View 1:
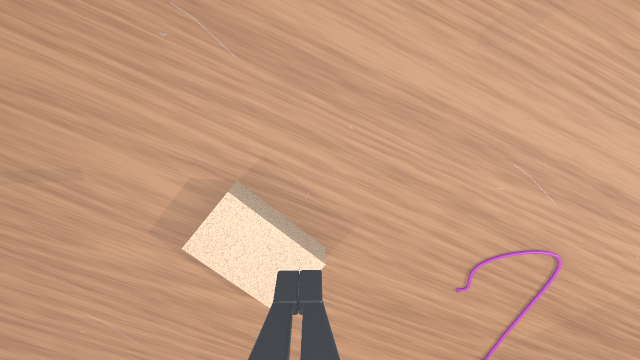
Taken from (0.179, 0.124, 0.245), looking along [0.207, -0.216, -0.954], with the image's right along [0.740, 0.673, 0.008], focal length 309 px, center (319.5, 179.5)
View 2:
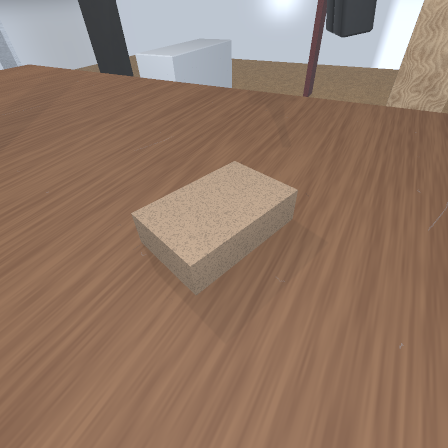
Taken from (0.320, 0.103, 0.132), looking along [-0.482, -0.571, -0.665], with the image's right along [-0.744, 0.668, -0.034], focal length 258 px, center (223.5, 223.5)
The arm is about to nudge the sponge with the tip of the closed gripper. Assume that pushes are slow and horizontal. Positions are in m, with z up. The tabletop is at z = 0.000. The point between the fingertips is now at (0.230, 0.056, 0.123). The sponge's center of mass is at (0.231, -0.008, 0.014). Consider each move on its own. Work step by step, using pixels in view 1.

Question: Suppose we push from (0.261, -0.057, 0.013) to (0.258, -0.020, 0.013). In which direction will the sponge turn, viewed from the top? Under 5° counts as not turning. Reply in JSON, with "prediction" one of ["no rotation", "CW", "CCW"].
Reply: Center of mass: (257, 248)
Path: (249, 303) to (273, 275)
Looking along the push, its line passes 0.026 m right of the center of mass.
Pushing on the right turns it counterclockwise.
Answer: {"prediction": "CCW"}

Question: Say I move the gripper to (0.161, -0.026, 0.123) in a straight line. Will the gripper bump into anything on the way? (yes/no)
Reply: Path of the gripper's tip: (300, 276) to (75, 303)
Height above the table: 0.123 m to 0.123 m
Nothing is in the way.
Answer: no

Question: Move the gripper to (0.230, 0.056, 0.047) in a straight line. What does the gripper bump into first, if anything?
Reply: Path of the gripper's tip: (300, 276) to (305, 211)
Height above the table: 0.123 m to 0.047 m
Nothing is in the way.
Answer: Nothing

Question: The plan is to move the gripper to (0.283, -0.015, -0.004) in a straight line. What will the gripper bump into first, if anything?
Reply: Path of the gripper's tip: (300, 276) to (299, 276)
Height above the table: 0.123 m to -0.004 m
After 0.117 m, a finger hits the sponge at (289, 280).
Answer: The sponge

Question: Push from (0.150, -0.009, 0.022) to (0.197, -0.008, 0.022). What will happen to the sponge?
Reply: Center of mass: (257, 248)
Path: (172, 191) to (222, 228)
The line of the push goes through the center of mass.
That leaves almost no lever to turn it.
Answer: It slides along with almost no turn.

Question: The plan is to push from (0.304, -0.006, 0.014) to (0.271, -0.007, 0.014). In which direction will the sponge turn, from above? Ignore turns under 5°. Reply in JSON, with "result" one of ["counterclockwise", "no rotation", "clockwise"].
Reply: Center of mass: (257, 248)
Path: (323, 296) to (294, 275)
The line of the push goes through the center of mass.
That leaves almost no lever to turn it.
Answer: {"result": "no rotation"}

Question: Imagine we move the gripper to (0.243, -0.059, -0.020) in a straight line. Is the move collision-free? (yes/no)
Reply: Path of the gripper's tip: (300, 276) to (241, 272)
Height above the table: 0.123 m to -0.020 m
After 0.124 m, a finger hits the sponge at (242, 277).
Answer: no

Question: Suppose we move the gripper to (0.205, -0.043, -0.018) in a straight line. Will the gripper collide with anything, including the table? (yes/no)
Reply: Path of the gripper's tip: (300, 276) to (219, 239)
Height above the table: 0.123 m to -0.018 m
After 0.118 m, a finger hits the sponge at (224, 250).
Answer: yes
